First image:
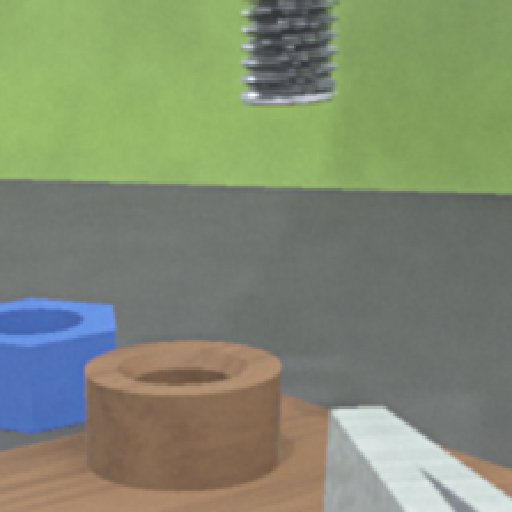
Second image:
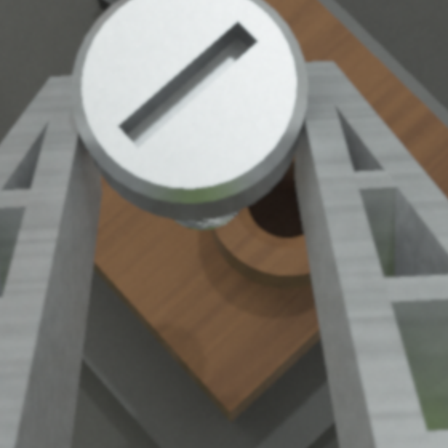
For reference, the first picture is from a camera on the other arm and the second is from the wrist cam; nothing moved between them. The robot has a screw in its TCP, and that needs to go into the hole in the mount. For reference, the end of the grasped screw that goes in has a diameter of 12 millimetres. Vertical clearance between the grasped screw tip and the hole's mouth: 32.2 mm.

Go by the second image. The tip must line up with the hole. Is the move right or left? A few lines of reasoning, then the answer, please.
Tip at (201, 187), hole at (287, 196)
Gap along the axis ≈ 32.2 mm
Pushed straight in, it lands at (207, 236)
Its miss has a component of 80.0 px left
Scale that way ≈ 6.44 px/mm
Offset = 80.0 / 6.44 = 12.4 mm
Final answer: right
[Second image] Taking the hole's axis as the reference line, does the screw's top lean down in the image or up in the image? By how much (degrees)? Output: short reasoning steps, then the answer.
Tip at (201, 187)
30 mm back along its center line: (193, 124)
If it were straight, that would be at (194, 120)
The difference has a component of 3.9 px down in the image
At about 9.01 px/mm, that's 3.9 / 9.01 = 0.4 mm
Its top leans asin(0.4 / 30) = 1° that way, so its tip points up in the image
Final answer: down, 1°
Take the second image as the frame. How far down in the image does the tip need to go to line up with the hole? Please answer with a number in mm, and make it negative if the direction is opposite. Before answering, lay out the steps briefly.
Tip at (201, 187), hole at (287, 196)
Gap along the axis ≈ 32.2 mm
Pushed straight in, it lands at (207, 236)
Its miss has a component of 39.3 px down in the image
Scale that way ≈ 6.29 px/mm
Offset = 39.3 / 6.29 = 6.2 mm
Final answer: -6.2
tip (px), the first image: (288, 100)
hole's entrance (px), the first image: (182, 366)
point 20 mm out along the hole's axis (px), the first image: (181, 211)
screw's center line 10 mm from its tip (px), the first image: (290, 14)
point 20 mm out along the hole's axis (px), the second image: (292, 163)
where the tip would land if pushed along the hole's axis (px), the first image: (282, 353)
